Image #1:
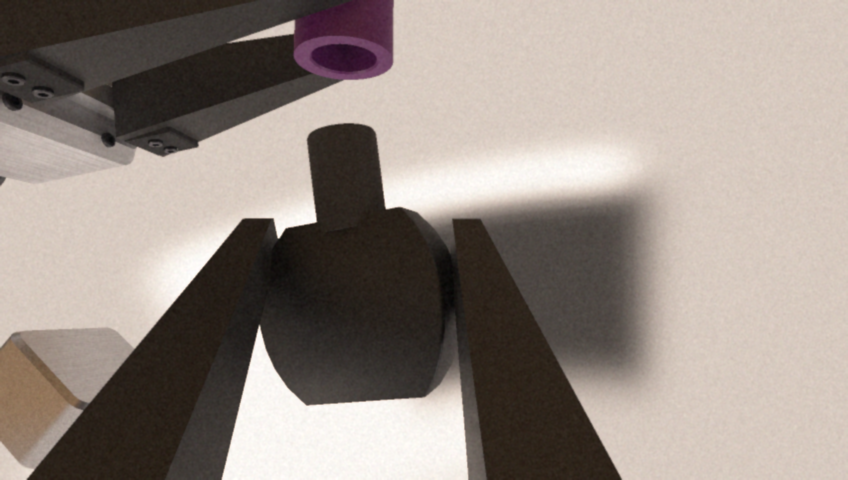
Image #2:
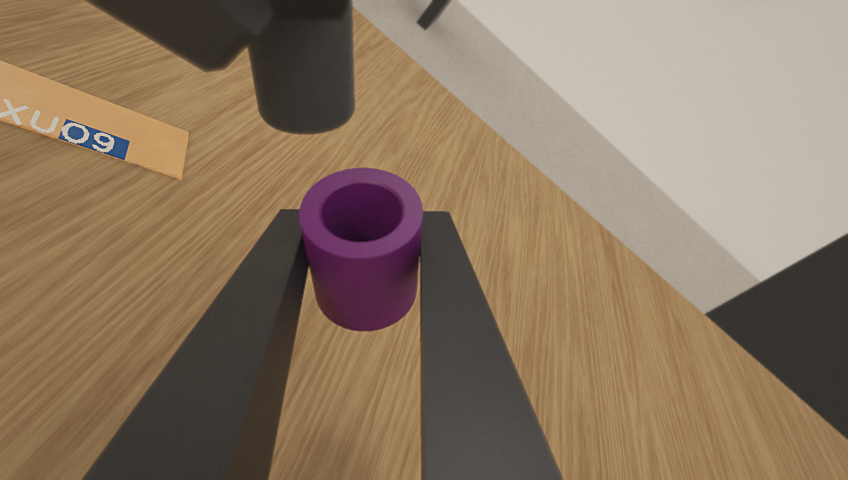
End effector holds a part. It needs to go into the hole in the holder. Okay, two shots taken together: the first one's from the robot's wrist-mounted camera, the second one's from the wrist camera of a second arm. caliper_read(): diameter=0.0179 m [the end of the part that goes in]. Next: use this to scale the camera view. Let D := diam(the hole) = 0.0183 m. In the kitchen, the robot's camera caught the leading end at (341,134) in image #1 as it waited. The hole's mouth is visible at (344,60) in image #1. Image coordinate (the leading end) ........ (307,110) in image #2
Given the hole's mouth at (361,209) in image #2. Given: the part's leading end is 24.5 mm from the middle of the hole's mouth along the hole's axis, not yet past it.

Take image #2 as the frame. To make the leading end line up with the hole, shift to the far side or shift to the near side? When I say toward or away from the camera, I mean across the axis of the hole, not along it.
Near side
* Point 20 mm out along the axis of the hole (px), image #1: (343,129)
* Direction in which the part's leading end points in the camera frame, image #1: [-0.14, -0.99, 0.09]
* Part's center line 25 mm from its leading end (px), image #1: (353,229)
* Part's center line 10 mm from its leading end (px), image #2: (302,59)
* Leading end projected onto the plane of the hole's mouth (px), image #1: (342,43)
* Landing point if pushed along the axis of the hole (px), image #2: (321,200)
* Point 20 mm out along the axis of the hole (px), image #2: (357,139)
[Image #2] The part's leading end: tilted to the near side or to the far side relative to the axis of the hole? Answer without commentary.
Near side
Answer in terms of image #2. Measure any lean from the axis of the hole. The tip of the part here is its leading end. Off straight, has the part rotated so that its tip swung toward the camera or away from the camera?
Toward the camera
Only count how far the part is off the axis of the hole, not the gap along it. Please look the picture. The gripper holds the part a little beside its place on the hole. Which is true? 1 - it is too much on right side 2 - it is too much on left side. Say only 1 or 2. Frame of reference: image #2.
2
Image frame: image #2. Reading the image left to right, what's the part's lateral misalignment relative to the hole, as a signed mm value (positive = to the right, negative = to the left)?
-8.8 mm
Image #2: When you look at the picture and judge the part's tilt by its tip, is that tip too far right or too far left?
The tip is too far left.
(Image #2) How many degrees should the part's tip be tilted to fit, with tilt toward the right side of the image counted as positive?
2°
